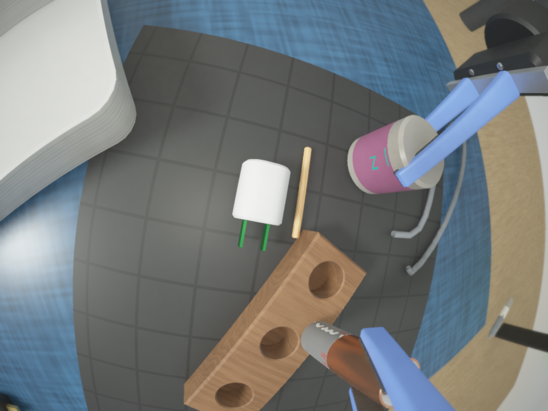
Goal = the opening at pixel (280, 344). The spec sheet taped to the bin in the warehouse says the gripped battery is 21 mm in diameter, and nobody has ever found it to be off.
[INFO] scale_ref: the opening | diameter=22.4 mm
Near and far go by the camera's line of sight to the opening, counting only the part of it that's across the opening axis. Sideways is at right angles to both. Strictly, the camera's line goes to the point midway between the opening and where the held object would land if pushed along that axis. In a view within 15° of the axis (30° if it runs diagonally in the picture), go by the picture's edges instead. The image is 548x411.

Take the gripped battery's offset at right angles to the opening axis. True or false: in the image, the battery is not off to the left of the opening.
True

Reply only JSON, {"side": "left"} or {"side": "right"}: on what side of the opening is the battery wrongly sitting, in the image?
{"side": "right"}

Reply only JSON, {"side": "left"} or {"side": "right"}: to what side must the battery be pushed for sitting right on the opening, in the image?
{"side": "left"}

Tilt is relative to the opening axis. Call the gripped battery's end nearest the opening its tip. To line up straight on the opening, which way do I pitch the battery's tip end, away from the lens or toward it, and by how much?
Toward the lens, 7.7°

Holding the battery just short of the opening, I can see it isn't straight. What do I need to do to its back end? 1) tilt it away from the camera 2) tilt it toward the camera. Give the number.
1

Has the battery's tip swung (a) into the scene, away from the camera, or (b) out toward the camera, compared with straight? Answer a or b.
a

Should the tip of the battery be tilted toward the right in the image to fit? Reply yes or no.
yes
